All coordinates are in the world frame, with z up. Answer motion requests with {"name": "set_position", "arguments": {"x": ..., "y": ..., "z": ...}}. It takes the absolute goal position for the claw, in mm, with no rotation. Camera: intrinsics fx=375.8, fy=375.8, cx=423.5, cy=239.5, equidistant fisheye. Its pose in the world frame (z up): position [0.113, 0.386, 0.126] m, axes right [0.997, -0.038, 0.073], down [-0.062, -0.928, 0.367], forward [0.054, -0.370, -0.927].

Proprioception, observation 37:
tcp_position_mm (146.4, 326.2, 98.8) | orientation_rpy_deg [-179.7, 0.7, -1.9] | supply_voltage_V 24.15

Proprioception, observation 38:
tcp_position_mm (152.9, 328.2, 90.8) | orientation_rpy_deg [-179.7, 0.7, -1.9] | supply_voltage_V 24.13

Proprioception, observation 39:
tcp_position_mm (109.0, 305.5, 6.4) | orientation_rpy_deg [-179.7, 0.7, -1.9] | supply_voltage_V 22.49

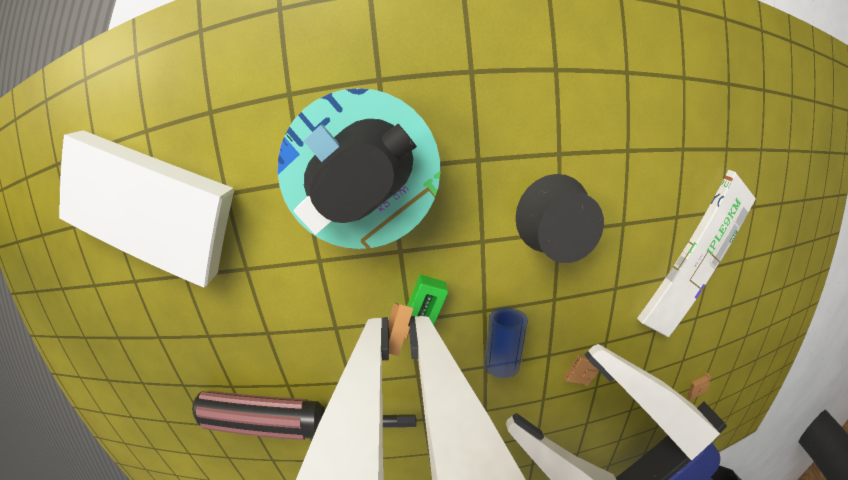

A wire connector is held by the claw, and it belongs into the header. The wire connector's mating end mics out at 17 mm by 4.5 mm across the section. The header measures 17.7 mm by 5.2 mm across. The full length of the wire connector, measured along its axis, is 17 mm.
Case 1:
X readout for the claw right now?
109.0 mm
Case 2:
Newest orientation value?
[-179.7, 0.7, -1.9]
